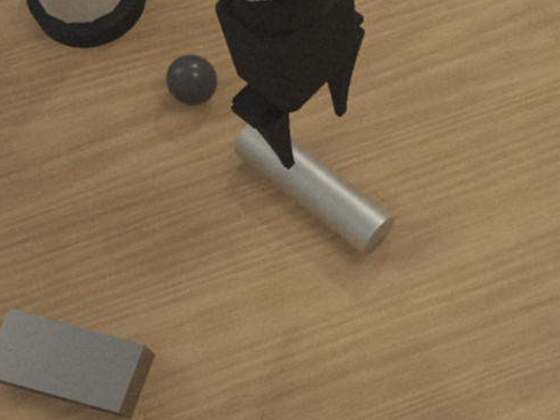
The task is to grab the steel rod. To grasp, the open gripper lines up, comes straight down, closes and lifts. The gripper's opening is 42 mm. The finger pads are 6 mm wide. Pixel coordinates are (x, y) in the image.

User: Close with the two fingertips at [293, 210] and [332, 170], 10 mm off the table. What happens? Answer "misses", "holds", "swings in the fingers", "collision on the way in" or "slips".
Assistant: holds
